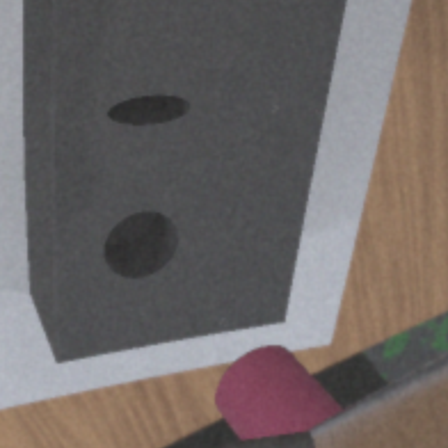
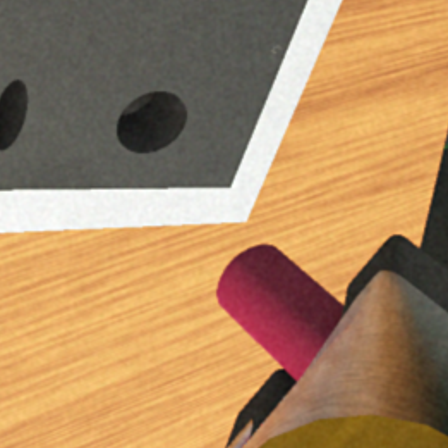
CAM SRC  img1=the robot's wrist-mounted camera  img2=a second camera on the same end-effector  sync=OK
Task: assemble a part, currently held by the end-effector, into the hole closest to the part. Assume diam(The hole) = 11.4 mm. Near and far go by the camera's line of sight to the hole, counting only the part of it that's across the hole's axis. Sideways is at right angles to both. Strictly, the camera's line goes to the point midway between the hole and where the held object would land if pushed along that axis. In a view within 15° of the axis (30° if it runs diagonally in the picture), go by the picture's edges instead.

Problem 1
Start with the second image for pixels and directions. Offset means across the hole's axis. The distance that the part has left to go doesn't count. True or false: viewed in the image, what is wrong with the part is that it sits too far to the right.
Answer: False
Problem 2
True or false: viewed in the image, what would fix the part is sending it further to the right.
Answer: True
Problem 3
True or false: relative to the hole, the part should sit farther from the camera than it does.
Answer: True
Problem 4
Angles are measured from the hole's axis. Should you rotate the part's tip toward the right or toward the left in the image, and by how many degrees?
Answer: Toward the right, 9°
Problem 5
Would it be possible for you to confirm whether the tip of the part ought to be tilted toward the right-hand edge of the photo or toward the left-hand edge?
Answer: It ought to be tilted toward the right-hand edge.
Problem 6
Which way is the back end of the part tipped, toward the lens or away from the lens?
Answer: Toward the lens
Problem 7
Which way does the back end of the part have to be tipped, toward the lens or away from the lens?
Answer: Away from the lens
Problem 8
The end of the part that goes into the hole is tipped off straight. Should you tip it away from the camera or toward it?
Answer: toward
